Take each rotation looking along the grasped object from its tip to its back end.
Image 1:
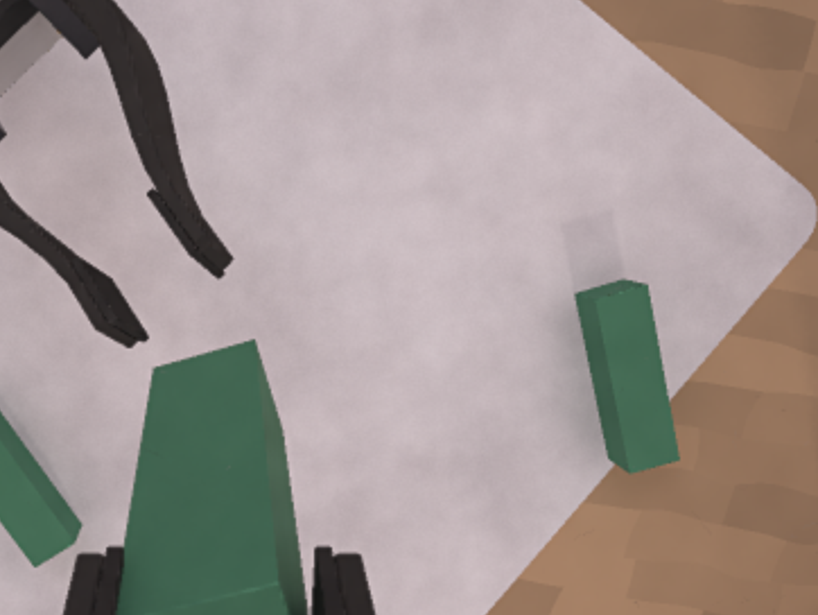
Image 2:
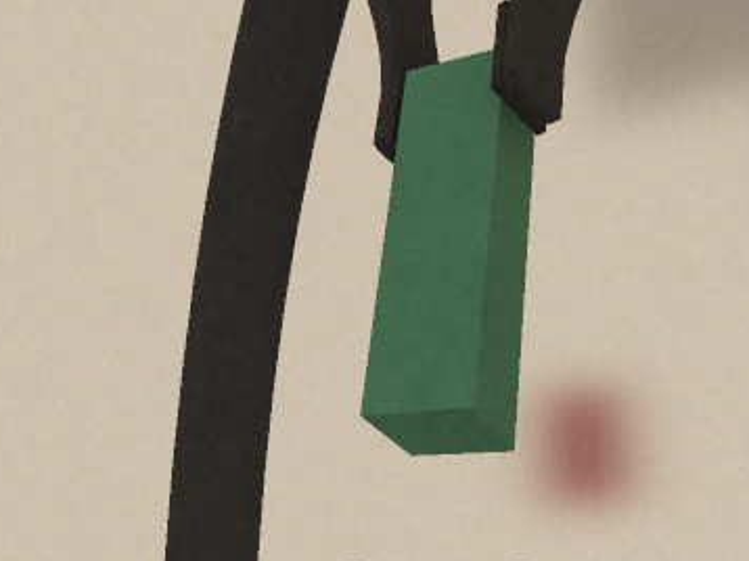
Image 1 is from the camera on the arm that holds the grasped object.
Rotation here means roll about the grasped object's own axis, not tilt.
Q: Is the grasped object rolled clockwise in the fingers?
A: Yes
